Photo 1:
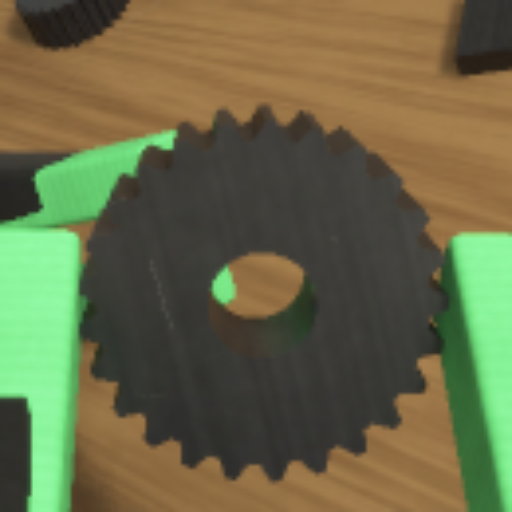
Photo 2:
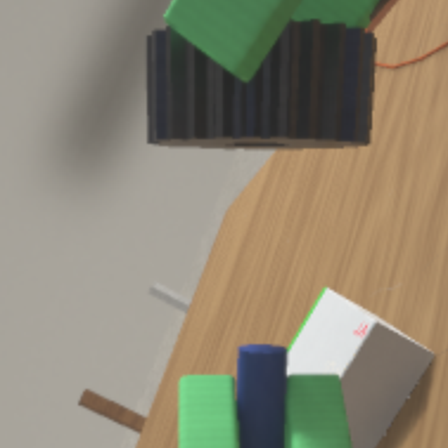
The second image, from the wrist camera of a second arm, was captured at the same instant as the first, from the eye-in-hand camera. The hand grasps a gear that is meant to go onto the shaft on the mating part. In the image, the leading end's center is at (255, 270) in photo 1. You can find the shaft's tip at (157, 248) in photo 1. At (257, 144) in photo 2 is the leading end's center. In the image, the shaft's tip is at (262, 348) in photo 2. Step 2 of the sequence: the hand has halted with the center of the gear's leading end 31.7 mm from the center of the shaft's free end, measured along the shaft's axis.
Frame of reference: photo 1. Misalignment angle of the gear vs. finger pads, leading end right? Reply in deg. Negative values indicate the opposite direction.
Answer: 2
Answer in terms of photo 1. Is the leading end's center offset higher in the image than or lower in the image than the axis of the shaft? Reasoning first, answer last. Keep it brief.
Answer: Leading end at (255, 270), shaft at (157, 248)
Gap along the axis ≈ 31.7 mm
Pushed straight on, it lands at (239, 217)
Its miss has a component of 31.0 px up in the image
Scale that way ≈ 7.35 px/mm
Offset = 31.0 / 7.35 = 4.2 mm
Answer: Higher
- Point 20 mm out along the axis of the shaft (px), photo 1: (156, 283)
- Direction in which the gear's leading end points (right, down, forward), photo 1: [0.04, -0.20, 0.98]
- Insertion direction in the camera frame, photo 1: [0.01, -0.20, 0.98]
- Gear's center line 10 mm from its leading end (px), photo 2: (259, 78)
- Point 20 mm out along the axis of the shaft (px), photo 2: (267, 219)
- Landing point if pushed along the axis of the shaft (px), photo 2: (252, 336)
